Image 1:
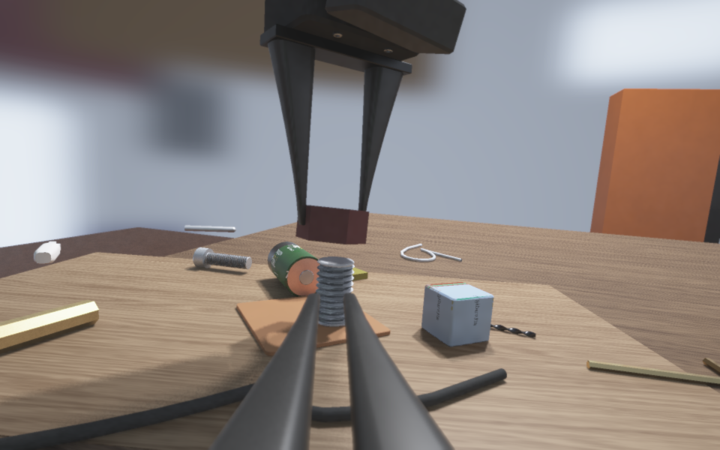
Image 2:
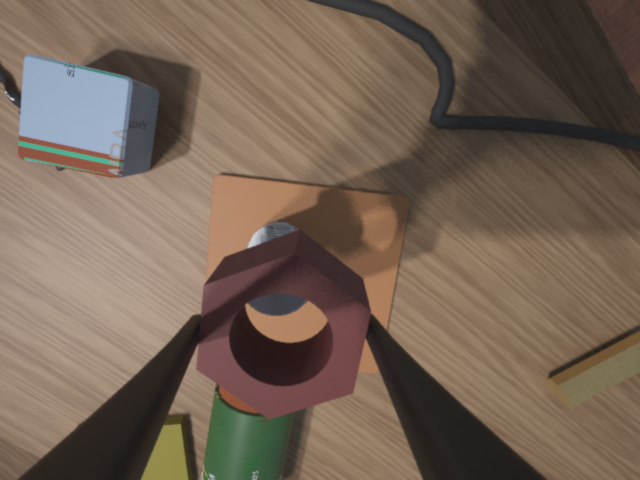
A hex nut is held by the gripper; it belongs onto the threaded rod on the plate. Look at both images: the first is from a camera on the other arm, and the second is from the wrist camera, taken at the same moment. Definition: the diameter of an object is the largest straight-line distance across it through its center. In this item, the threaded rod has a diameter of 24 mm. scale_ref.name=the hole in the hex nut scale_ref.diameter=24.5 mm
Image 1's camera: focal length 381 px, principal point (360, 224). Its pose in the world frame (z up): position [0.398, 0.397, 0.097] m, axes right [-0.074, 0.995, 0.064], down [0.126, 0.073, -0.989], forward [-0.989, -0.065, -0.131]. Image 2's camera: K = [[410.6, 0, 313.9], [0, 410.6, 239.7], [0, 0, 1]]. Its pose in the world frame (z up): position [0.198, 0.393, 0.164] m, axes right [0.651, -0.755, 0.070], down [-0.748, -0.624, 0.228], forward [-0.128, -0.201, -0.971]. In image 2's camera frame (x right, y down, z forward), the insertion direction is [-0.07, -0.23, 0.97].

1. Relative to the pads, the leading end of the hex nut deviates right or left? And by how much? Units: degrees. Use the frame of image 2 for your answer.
Right, 5 degrees
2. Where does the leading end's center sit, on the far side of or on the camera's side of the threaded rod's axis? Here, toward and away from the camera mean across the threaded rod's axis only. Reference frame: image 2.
Far side
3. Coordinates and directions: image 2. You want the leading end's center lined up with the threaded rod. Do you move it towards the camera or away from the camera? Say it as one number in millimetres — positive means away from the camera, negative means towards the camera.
-1.9
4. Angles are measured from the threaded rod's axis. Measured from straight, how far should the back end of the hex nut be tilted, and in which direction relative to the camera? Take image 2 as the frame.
3°, toward the camera
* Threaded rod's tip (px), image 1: (336, 260)
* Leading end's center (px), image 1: (330, 240)
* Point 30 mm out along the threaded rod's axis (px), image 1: (338, 213)
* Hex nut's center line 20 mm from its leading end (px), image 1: (333, 208)
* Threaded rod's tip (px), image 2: (276, 282)
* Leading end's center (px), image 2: (288, 303)
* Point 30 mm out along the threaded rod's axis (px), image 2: (273, 323)
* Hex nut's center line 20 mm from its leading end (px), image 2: (281, 340)
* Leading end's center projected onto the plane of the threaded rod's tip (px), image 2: (288, 288)
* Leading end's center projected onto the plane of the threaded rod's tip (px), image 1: (329, 260)
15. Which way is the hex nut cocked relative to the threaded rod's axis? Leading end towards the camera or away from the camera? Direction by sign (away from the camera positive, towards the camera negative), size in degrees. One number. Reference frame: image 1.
-6
